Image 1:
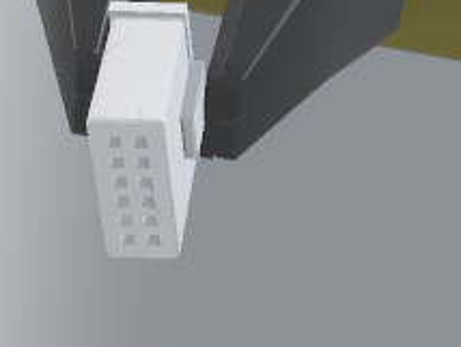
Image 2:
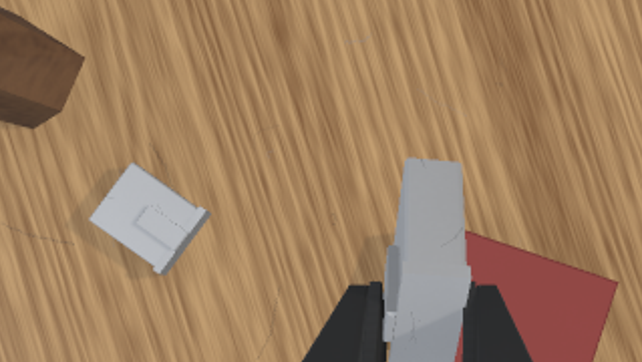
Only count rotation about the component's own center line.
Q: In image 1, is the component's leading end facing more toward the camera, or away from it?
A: toward
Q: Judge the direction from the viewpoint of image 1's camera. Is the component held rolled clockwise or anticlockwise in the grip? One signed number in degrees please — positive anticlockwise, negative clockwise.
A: 9
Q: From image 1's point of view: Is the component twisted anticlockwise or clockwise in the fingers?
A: anticlockwise
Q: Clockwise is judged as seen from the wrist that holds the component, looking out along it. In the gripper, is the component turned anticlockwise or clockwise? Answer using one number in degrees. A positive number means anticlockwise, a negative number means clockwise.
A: -9
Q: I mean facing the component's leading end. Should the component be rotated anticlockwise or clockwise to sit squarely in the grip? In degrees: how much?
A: 9° clockwise
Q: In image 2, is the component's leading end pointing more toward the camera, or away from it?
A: away
